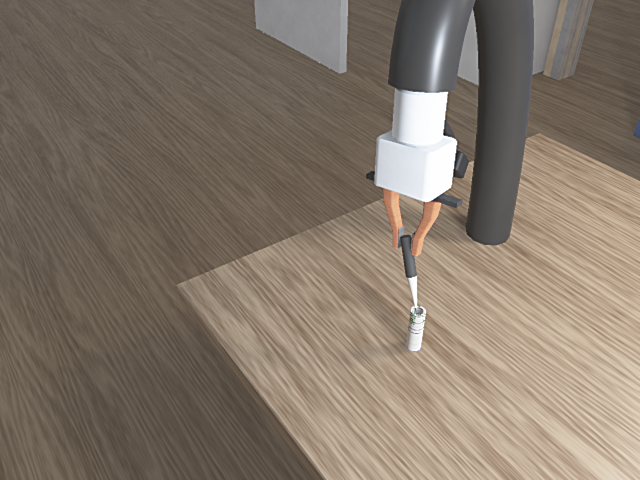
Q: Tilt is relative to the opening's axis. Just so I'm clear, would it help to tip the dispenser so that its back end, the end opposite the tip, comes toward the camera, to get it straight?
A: Yes

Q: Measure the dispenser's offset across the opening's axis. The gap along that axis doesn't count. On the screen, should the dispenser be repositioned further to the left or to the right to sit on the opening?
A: It should be repositioned further to the right.

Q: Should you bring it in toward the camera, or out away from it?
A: Out away from it

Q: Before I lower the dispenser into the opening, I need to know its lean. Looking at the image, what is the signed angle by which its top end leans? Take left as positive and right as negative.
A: 15°

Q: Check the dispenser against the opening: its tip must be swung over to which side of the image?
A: Left
